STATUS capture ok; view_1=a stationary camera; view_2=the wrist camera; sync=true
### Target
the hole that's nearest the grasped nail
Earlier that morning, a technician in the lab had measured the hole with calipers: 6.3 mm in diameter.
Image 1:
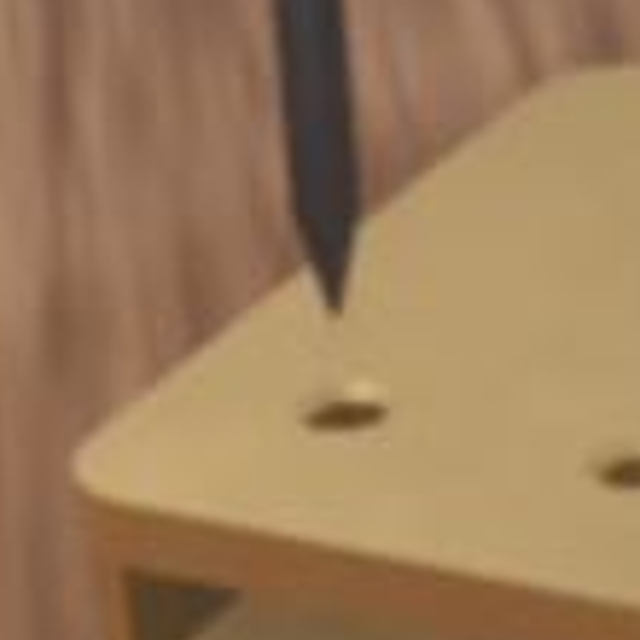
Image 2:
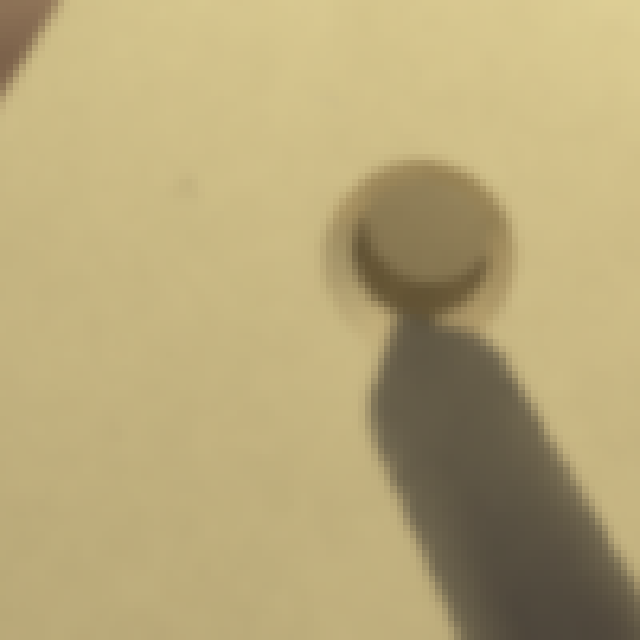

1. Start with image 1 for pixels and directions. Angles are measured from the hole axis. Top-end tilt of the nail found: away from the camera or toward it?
The top end is tilted 17° away from the camera.
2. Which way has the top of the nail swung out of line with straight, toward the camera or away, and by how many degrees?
Away from the camera, 17°
